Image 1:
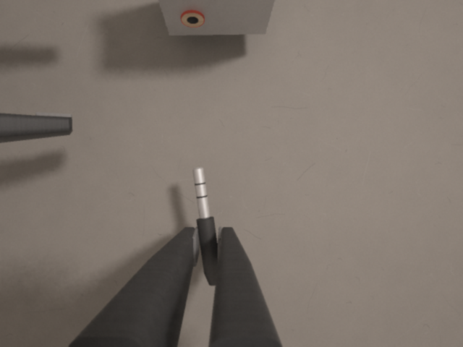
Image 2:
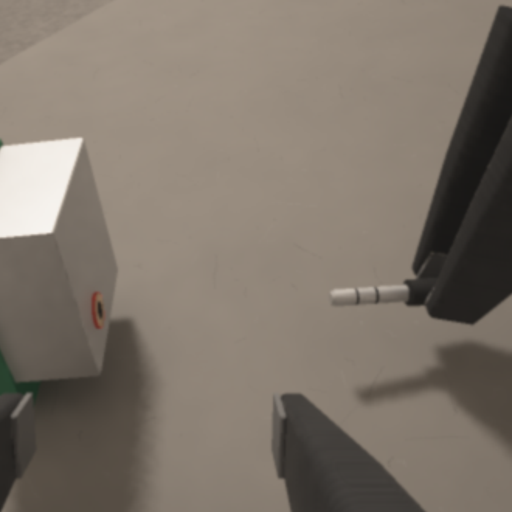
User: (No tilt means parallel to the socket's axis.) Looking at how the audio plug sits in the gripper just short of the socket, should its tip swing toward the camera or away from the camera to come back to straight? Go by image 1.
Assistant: Its tip should swing 6° away from the camera.
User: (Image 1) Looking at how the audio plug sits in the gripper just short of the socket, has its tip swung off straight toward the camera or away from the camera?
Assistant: Its tip has swung 6° toward the camera.
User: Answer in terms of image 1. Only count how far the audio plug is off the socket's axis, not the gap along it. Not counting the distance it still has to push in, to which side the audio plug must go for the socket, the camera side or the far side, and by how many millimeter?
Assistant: To the camera side, 4.1 mm.
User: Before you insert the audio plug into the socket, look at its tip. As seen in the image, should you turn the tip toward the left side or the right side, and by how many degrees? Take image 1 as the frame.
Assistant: The right side, 6 degrees
